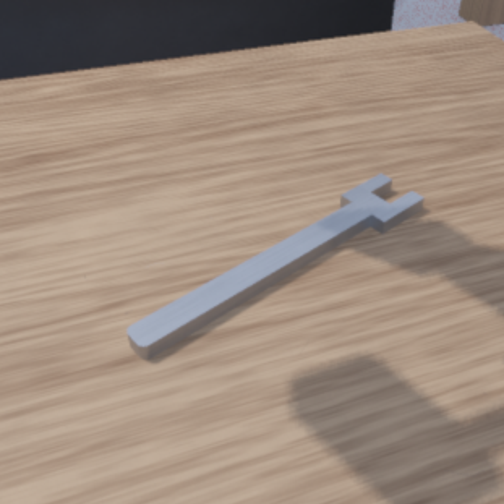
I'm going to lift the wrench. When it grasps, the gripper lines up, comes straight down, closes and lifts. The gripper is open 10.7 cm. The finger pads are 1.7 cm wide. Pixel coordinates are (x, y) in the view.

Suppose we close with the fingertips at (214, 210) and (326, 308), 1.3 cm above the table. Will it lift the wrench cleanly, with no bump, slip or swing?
No.
